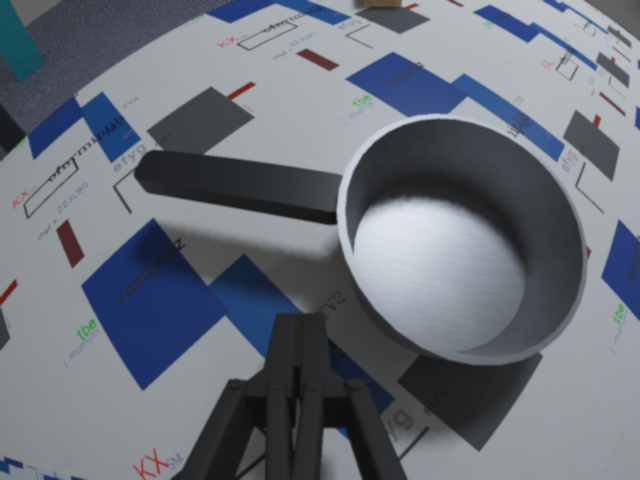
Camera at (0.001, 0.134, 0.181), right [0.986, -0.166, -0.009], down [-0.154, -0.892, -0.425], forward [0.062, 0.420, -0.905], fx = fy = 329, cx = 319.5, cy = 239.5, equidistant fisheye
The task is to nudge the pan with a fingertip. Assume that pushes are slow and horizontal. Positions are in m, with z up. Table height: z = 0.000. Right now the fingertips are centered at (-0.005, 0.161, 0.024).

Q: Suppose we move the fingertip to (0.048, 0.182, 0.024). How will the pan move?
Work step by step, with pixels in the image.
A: The push goes from (301, 331) to (396, 273).
In the image, it goes mostly right.
The center of mass is at (443, 243).
The push's line passes through the center of mass.
Pushing right, through the center of mass, slides it with almost no turn.
Answer: It slides along with almost no turn.
